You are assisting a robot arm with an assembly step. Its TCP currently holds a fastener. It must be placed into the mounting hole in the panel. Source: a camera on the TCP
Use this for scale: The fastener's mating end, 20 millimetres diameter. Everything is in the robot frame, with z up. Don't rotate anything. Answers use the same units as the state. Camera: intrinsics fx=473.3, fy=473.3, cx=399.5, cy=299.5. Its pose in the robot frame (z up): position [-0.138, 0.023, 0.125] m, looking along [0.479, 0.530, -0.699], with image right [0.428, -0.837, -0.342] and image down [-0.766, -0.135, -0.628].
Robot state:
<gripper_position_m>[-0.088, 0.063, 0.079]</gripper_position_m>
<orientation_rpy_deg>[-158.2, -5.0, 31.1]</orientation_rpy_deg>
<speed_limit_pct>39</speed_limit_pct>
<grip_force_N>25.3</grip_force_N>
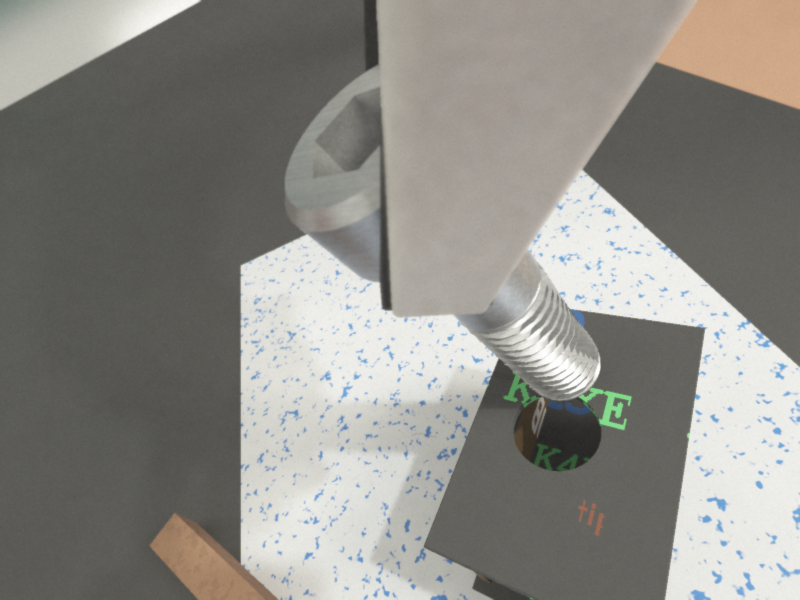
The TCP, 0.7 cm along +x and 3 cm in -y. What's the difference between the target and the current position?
[0.007, -0.030, 0.000]

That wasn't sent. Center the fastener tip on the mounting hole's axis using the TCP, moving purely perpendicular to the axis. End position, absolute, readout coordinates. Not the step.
[-0.103, 0.061, 0.079]
